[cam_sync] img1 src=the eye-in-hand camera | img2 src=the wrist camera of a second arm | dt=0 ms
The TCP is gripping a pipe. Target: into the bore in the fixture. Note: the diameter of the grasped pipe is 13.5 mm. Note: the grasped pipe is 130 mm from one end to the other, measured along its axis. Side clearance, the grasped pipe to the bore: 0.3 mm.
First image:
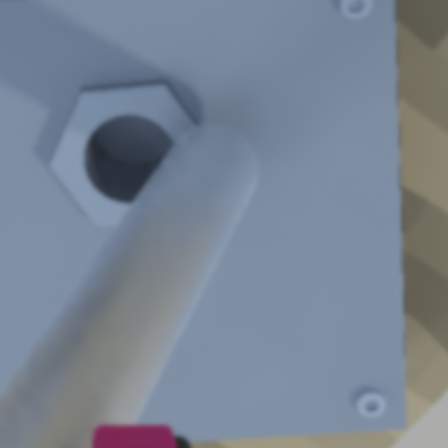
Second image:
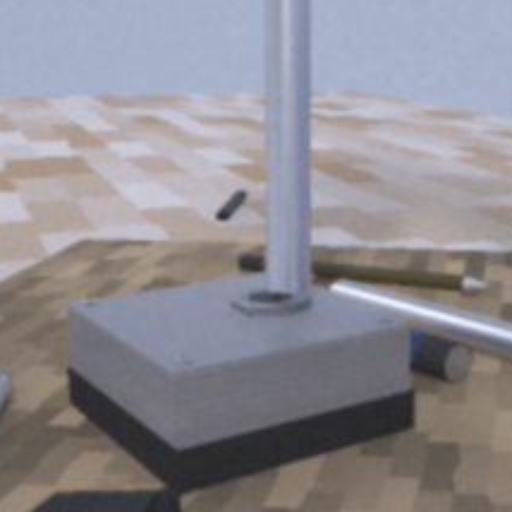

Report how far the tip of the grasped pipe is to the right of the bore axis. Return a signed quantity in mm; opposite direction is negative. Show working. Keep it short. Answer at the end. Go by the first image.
Leading end at (212, 169), bore at (129, 159)
Gap along the axis ≈ 5.0 mm
Pushed straight in, it lands at (213, 157)
Its miss has a component of 82.7 px to the right
Scale that way ≈ 6.68 px/mm
Offset = 82.7 / 6.68 = 12.4 mm
Final answer: 12.4
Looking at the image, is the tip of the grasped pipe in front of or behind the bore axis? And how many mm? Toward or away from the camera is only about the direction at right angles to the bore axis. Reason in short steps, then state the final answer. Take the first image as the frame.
The first image: leading end at (212, 169), bore at (129, 159)
The second image: leading end at (288, 290), bore at (270, 296)
Let g be the gap along the axis, d the offset away from the first image's camera, and s the offset to the right in the first image
s ≈ 12.4 mm
In the first image it looks -0.9 mm out along the axis: 0.35 g + 0.93 d - 0.06 s = -0.9
In the second image it looks 1.8 mm out along the axis: 0.96 g - 0.07 d - 0.25 s = 1.8
Solving: g = 5.0 mm, d = -2.0 mm
Final answer: In front, 2.0 mm
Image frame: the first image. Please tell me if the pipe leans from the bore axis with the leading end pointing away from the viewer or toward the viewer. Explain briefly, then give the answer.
Leading end at (212, 169)
50 mm back along its center line: (147, 278)
If it were straight, that would be at (200, 313)
The difference has a component of 25.6 px toward the viewer
At about 7.46 px/mm, that's 25.6 / 7.46 = 3.4 mm
Its rear end leans asin(3.4 / 50) = 4° that way, so its leading end points away from the viewer
Final answer: Away
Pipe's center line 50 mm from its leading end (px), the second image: (287, 122)
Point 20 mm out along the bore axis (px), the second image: (268, 234)
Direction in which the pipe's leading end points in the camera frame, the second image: [-0.01, 0.99, 0.12]
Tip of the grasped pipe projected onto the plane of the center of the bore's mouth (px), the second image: (288, 306)
